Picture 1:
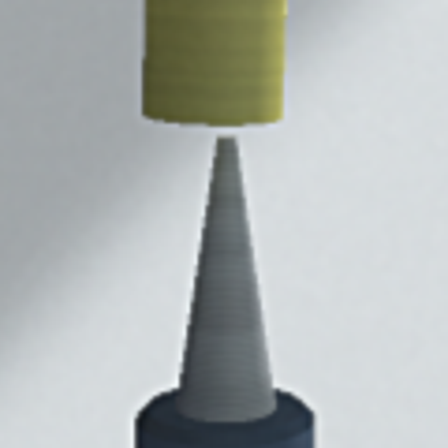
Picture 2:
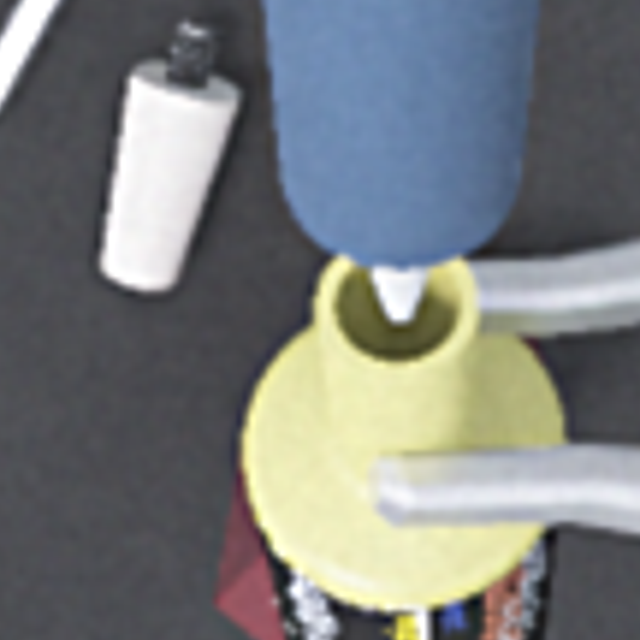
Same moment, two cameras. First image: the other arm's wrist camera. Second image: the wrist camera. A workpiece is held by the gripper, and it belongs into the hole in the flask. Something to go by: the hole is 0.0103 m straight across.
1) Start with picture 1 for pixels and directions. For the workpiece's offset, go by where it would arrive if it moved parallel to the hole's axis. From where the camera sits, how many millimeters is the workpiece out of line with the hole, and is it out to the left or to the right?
1.4 mm, to the right
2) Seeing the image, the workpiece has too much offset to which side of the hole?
The right
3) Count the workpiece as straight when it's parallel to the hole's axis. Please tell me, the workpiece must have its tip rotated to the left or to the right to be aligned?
To the right.
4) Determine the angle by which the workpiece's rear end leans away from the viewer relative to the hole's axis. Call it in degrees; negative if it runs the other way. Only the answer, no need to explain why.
-1
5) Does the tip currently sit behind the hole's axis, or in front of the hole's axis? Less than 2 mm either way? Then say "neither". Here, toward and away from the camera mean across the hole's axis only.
neither
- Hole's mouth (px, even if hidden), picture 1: (212, 116)
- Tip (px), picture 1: (226, 137)
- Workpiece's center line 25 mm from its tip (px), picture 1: (225, 410)
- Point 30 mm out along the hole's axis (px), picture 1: (202, 440)
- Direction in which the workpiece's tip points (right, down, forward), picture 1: [0.01, -1.00, -0.05]
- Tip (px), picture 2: (400, 309)
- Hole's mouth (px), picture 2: (397, 304)
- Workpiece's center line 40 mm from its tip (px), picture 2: (402, 58)
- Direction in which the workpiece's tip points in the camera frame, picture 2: [-0.06, 0.48, 0.88]
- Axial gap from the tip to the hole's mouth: 1.9 mm
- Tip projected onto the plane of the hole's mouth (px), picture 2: (401, 319)
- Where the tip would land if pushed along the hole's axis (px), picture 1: (227, 116)
